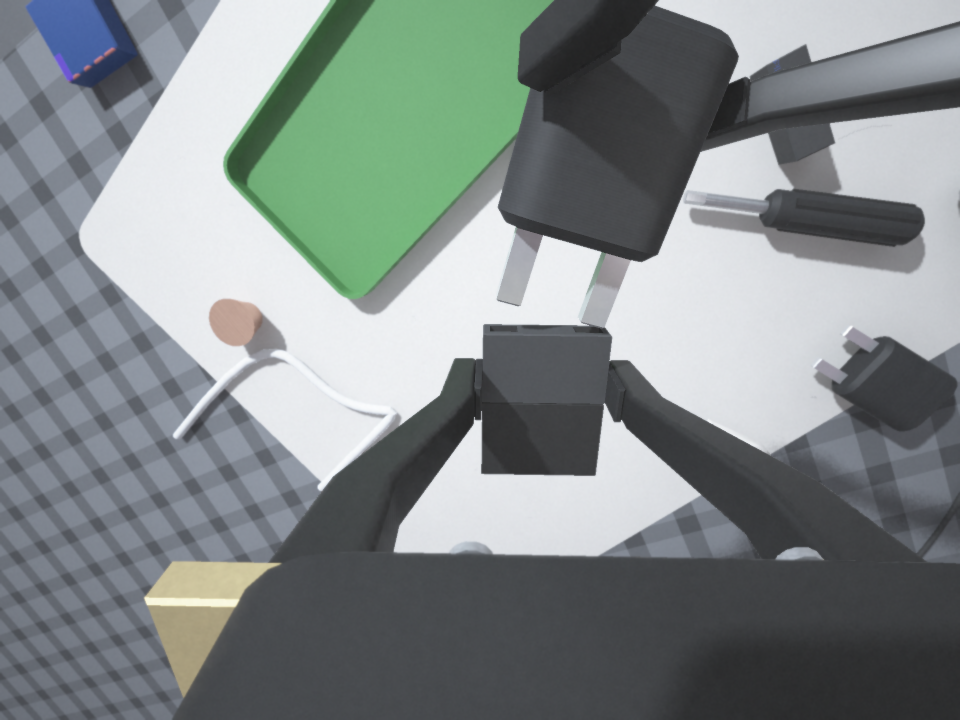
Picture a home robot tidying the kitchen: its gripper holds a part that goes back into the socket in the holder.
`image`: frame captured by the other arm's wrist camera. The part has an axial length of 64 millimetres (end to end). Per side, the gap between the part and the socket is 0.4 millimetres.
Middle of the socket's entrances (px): (545, 329)
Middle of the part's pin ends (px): (549, 313)
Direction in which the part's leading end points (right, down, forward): [-0.27, 0.89, 0.36]
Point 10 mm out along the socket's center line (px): (548, 291)
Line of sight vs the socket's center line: 72.2 deg
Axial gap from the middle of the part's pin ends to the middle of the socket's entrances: 5.2 mm
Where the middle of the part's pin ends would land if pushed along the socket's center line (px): (547, 333)
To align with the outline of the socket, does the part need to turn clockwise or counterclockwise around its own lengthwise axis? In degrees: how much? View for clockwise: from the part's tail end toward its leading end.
Clockwise, 1.8 deg
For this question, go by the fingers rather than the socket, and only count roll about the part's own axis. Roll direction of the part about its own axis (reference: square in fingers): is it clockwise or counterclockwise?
Clockwise
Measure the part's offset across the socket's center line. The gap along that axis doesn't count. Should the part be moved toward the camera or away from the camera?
away from the camera
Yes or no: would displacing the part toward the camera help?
No
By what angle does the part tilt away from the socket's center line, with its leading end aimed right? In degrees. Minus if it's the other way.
-14.7
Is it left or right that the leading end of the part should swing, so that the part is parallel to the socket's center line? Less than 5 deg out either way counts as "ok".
Right
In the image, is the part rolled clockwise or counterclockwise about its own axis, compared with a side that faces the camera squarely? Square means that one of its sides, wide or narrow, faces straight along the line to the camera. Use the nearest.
Counterclockwise
